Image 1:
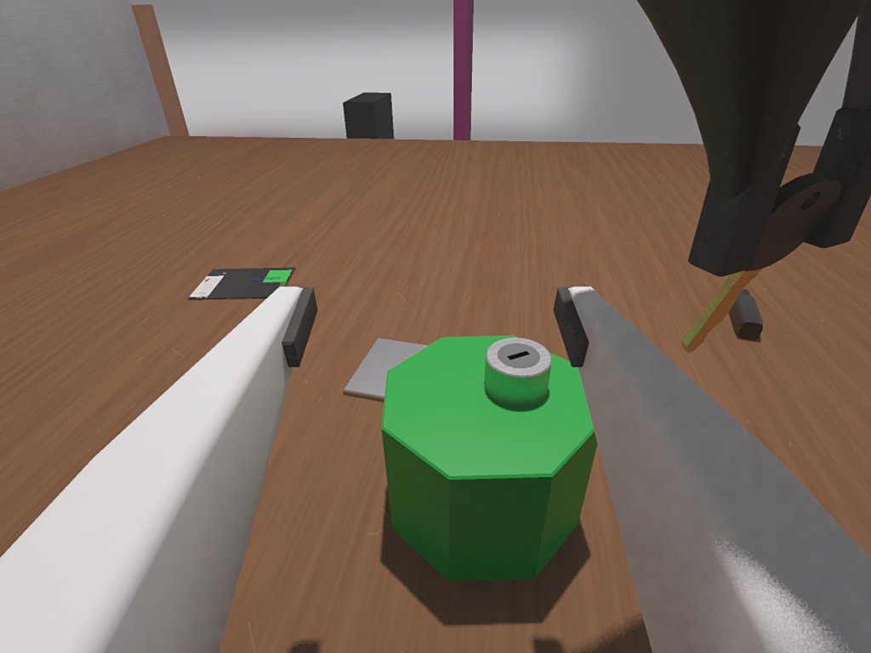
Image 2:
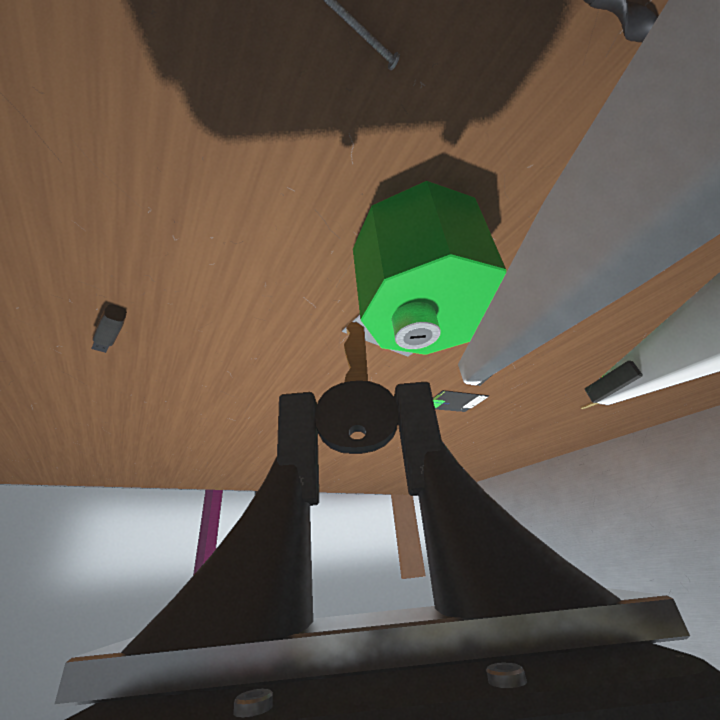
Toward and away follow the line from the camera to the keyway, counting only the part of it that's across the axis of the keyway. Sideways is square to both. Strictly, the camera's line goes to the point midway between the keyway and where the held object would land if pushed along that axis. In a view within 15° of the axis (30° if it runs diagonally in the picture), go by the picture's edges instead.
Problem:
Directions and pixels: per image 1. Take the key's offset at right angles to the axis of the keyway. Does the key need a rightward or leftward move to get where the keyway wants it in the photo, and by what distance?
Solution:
Leftward, 42.7 mm
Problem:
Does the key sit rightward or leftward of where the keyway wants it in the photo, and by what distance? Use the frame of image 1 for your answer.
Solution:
Rightward, 42.7 mm
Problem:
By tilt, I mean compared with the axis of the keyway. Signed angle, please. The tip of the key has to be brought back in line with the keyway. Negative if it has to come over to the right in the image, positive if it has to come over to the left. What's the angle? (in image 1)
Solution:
-12°
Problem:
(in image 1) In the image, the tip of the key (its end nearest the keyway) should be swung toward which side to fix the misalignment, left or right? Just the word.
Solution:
right
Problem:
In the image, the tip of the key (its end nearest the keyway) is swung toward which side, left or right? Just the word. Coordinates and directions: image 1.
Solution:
left
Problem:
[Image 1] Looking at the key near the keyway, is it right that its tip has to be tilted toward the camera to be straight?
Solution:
Yes
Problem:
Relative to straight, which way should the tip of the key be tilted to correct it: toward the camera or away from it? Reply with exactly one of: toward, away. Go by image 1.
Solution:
toward
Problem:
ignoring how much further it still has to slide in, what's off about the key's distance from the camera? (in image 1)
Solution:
it's too close
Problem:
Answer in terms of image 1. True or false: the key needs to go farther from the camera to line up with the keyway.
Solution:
True
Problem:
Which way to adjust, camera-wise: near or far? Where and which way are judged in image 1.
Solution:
Far.
